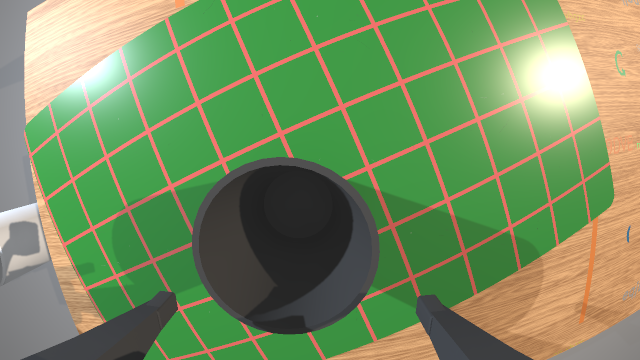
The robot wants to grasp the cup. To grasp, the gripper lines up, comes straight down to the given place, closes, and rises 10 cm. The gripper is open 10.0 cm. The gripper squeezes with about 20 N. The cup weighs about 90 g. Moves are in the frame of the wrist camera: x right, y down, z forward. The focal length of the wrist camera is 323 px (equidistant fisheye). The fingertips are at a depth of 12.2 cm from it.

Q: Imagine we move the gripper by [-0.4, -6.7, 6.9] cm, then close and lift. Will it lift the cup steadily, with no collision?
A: No.

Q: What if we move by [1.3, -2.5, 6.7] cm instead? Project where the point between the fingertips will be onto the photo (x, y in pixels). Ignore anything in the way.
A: [325, 225]

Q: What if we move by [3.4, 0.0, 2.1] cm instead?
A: [369, 290]

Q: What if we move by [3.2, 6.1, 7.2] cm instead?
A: [352, 348]

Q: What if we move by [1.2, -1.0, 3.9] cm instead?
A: [322, 261]
